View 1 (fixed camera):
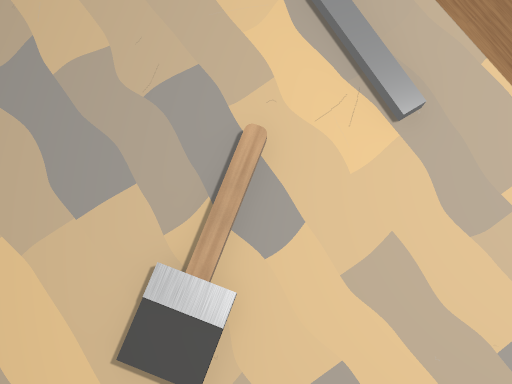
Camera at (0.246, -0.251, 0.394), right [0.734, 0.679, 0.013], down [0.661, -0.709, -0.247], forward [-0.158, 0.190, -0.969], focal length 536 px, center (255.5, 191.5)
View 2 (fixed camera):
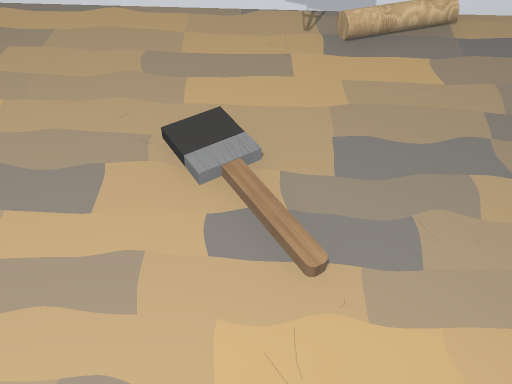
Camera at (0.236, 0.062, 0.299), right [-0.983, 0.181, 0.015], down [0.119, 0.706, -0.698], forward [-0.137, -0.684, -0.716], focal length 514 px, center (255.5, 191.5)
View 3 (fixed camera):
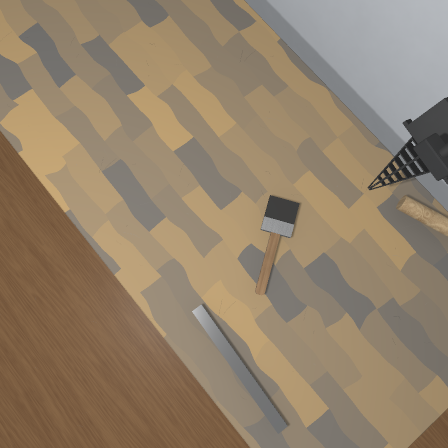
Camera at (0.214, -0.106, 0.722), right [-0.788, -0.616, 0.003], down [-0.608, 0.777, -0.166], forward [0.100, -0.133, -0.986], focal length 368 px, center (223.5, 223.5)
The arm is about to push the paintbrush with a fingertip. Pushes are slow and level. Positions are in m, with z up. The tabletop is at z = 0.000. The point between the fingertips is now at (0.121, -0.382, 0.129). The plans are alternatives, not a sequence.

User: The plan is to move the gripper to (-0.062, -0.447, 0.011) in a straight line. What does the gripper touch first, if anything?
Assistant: The wooden rod

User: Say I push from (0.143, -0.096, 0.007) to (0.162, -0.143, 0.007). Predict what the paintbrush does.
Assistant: It slides along with almost no turn.

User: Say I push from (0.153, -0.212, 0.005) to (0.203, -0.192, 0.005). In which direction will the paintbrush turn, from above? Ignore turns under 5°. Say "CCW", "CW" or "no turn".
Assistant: CW

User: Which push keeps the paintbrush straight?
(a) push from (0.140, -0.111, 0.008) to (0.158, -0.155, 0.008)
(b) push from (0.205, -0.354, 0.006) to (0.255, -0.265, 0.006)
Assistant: (a)

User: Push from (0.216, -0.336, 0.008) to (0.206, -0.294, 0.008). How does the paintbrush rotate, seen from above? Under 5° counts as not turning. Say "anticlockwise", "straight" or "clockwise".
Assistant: straight

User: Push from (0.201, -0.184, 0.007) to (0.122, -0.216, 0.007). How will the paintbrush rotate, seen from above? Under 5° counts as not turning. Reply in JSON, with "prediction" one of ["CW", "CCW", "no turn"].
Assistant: {"prediction": "CCW"}

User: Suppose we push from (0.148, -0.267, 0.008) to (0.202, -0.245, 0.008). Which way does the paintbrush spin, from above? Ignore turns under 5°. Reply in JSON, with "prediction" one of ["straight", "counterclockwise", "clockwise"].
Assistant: {"prediction": "straight"}

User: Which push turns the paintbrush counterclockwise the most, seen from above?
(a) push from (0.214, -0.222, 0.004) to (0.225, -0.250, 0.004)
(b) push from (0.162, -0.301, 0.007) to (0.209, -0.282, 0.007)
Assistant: (b)

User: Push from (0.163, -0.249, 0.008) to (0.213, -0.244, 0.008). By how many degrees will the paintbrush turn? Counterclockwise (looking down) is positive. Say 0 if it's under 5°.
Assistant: -14

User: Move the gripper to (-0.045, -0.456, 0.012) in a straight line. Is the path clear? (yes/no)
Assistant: no

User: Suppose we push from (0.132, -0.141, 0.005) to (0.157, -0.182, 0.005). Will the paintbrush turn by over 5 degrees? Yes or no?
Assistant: No
